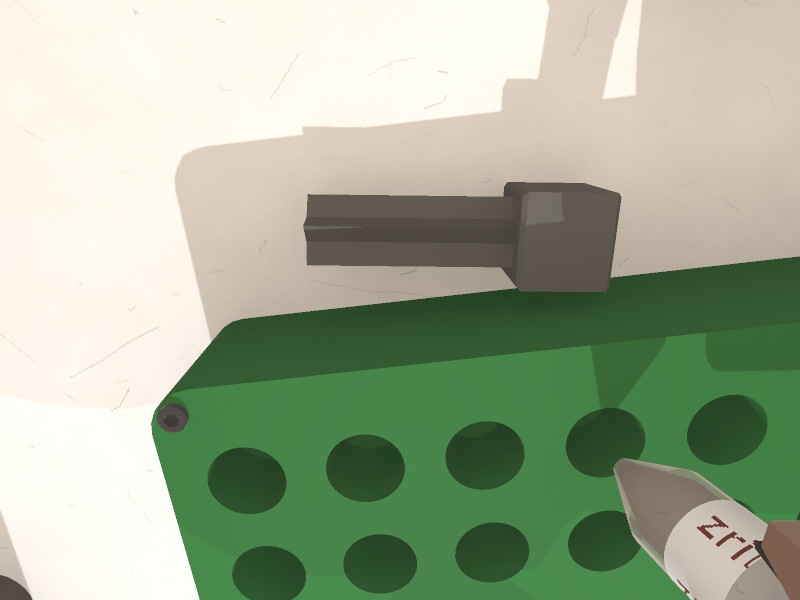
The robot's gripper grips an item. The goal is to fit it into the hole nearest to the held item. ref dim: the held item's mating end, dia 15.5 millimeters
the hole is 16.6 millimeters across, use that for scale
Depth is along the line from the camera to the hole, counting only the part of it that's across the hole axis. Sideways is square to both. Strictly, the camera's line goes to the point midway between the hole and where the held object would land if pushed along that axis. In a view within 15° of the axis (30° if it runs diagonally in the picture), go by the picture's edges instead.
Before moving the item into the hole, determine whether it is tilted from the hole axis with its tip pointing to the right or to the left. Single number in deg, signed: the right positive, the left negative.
-11

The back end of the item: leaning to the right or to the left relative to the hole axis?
Right

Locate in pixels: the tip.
(622, 467)

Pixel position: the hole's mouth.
(605, 443)

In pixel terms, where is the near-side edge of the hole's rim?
(586, 414)

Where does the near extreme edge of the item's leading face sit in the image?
(618, 460)

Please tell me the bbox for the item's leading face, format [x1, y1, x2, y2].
[613, 458, 631, 476]

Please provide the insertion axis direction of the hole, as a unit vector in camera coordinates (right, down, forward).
[-0.01, -0.30, 0.95]

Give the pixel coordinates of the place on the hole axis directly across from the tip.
(621, 467)

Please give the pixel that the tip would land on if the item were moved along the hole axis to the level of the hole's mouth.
(606, 443)
